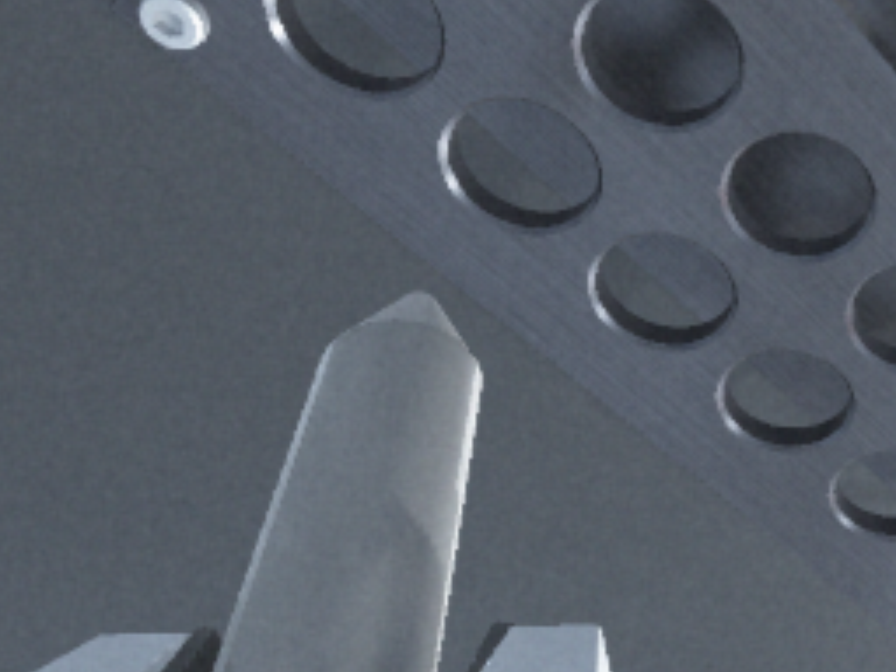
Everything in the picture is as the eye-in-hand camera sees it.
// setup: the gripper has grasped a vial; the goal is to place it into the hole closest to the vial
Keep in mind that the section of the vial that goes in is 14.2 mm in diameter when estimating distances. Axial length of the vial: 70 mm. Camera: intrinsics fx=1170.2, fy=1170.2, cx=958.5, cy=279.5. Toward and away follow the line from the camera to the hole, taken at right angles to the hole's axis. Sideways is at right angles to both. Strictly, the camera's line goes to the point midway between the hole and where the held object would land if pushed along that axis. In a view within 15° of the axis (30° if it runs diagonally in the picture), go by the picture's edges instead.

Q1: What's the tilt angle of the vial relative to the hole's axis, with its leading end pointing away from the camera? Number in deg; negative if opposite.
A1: +9.6
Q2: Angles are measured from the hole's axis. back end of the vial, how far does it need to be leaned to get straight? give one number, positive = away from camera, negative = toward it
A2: +9.6°
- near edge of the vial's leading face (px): (426, 293)
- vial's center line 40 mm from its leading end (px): (348, 596)
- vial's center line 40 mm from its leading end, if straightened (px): (225, 619)
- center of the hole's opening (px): (521, 168)
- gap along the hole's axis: 23.9 mm
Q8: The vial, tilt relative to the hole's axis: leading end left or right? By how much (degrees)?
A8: left, 9.6°
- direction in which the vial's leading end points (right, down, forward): [-0.24, -0.54, 0.81]
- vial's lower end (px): (419, 306)
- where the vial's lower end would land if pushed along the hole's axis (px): (493, 188)
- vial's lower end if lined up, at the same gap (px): (451, 285)
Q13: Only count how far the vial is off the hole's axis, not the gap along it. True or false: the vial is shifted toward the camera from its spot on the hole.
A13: False
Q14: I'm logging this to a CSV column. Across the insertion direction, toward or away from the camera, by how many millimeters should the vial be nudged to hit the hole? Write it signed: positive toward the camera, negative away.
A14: 4.5
